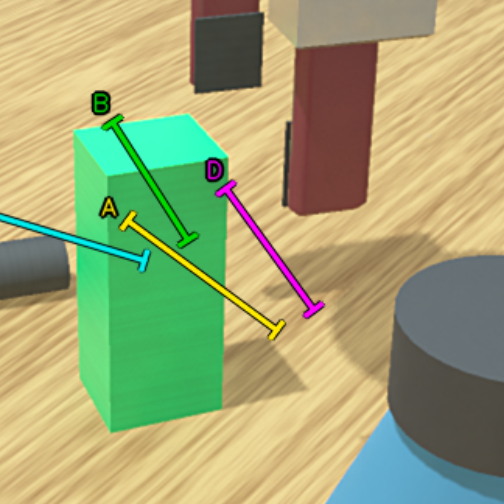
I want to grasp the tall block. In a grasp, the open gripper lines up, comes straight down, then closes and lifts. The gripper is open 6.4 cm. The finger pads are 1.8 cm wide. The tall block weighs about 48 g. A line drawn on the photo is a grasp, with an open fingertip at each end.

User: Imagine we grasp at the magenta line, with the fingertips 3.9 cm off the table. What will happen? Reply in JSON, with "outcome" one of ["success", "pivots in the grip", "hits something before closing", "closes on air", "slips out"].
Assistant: {"outcome": "closes on air"}
